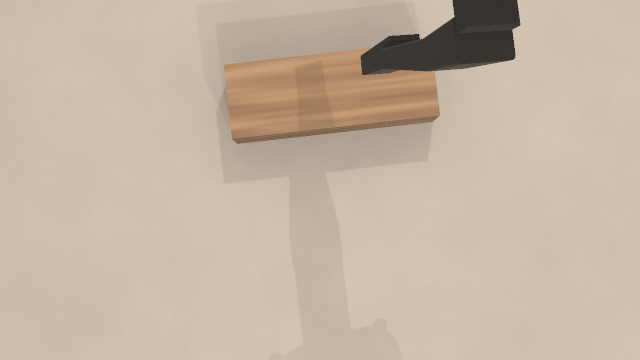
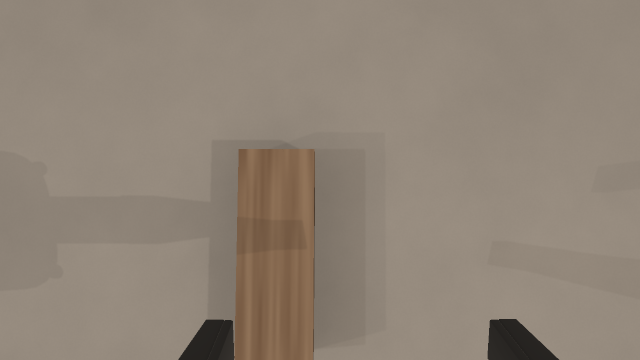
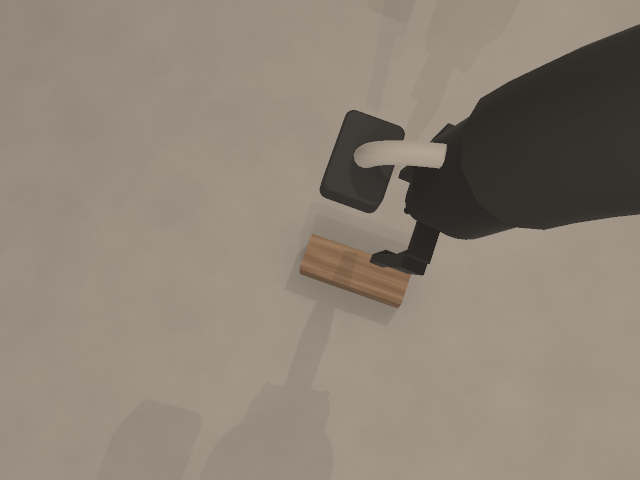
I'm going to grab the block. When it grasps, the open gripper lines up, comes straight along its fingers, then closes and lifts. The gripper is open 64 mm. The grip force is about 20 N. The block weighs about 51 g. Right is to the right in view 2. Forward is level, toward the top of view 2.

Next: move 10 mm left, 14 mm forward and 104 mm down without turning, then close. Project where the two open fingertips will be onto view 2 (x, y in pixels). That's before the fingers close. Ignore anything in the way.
(252, 253) and (388, 252)

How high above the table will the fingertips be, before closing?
10 mm

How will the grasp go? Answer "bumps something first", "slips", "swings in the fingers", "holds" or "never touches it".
bumps something first
